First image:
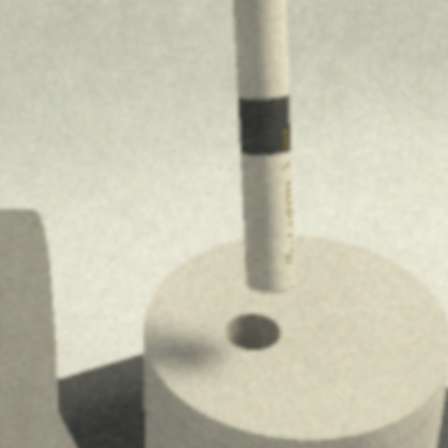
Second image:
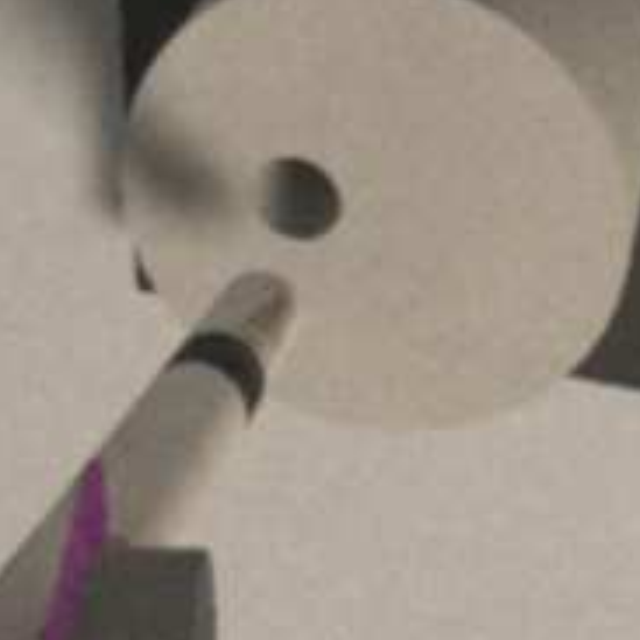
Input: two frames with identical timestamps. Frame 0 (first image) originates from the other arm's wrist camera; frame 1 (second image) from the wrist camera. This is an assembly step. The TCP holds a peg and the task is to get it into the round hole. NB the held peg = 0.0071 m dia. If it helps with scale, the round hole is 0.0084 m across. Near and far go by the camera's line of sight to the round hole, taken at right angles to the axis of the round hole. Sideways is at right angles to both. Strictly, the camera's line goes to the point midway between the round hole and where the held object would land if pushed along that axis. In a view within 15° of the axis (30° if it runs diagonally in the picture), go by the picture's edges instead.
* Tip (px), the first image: (271, 287)
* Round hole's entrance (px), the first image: (253, 331)
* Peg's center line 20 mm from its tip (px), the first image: (265, 148)
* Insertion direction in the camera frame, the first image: [0.00, 0.82, 0.57]
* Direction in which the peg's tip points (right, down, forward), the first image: [0.05, 0.97, 0.22]
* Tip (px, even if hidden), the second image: (261, 310)
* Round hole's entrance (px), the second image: (295, 199)
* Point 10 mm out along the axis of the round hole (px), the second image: (262, 261)
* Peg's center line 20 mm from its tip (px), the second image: (216, 380)
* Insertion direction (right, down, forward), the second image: [0.28, -0.68, 0.68]
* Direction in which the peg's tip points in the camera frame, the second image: [0.15, -0.40, 0.91]
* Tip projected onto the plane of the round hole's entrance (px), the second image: (298, 239)
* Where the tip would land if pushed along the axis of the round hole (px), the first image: (268, 347)
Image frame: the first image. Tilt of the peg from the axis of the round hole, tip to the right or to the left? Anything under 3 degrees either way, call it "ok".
Right
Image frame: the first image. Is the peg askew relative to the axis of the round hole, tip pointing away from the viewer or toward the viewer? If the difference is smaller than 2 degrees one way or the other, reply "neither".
Toward
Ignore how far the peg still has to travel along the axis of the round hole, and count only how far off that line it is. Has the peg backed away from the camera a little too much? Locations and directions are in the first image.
No
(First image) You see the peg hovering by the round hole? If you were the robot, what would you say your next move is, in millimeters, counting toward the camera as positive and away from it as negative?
-3.3 mm
